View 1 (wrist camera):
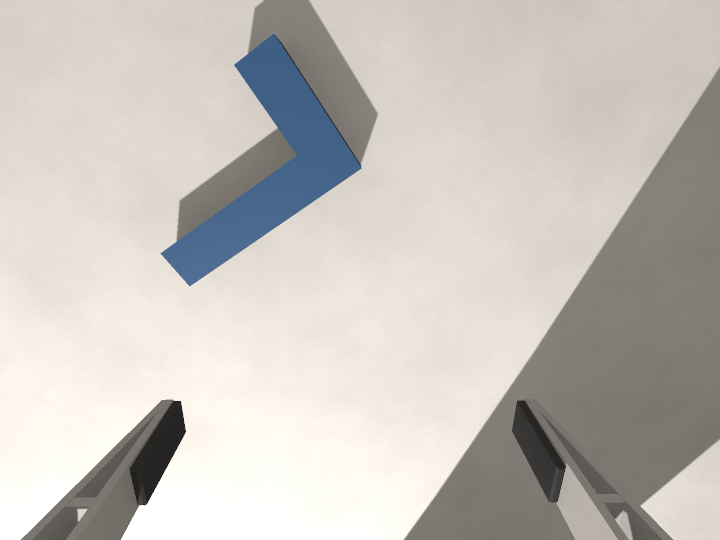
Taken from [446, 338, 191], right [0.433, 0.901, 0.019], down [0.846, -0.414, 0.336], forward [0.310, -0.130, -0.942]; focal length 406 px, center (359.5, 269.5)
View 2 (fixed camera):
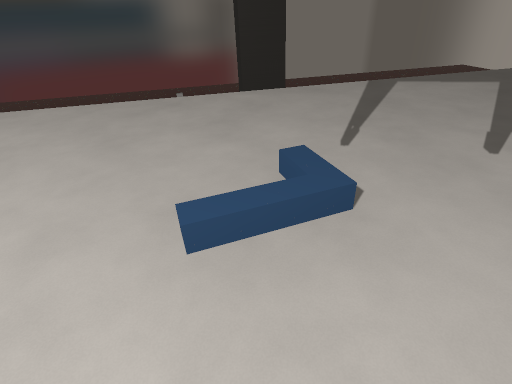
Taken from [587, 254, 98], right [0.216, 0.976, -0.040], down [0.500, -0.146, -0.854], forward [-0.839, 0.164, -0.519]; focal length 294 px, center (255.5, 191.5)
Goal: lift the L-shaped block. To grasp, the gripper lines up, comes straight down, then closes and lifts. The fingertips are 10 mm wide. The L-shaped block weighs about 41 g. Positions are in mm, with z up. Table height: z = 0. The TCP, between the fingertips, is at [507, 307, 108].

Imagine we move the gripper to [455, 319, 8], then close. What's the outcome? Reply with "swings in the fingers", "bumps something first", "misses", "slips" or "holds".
holds
